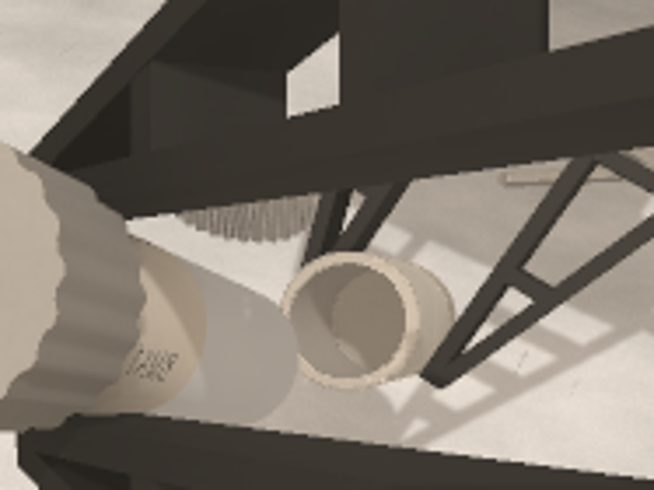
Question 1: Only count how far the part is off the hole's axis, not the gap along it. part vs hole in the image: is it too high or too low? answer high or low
low

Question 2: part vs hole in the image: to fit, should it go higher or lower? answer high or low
high

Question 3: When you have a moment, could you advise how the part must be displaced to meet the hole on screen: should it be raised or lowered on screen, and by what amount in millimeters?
Raised, 4.1 mm

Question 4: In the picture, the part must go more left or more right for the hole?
More right

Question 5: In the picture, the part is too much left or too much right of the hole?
Too much left

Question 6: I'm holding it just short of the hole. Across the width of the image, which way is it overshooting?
To the left.

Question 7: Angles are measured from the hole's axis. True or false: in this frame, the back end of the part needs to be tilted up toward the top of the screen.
False
